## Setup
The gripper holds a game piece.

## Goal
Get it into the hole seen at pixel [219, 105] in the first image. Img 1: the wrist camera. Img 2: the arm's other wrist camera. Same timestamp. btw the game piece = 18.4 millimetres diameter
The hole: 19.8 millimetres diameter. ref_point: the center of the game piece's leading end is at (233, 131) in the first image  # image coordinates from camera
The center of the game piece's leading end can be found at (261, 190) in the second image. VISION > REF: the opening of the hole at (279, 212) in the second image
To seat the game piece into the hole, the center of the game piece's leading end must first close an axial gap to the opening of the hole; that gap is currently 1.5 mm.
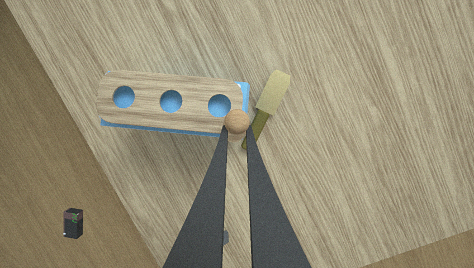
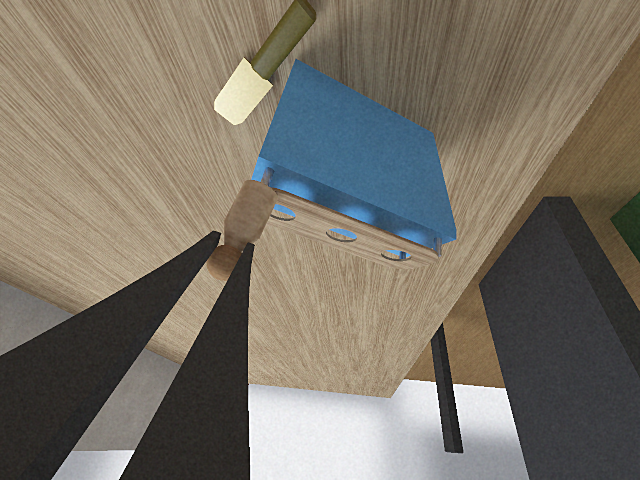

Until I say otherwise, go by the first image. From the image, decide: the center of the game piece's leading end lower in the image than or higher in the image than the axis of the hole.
lower
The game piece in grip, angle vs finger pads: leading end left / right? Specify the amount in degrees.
4 degrees left
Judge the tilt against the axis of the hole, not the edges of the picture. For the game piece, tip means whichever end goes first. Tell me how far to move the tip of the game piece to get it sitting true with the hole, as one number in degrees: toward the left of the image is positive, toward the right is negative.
-7°
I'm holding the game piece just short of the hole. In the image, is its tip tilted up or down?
Down
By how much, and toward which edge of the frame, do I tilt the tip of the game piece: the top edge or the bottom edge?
4° toward the top edge
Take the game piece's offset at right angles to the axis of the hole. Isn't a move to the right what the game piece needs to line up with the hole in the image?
No
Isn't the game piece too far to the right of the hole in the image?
Yes
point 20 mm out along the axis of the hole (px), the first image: (216, 100)
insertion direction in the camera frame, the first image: [0.05, 0.07, 1.00]
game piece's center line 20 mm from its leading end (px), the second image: (244, 224)
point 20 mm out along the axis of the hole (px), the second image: (269, 243)
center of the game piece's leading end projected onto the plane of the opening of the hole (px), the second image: (262, 187)
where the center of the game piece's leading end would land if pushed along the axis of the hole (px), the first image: (233, 131)
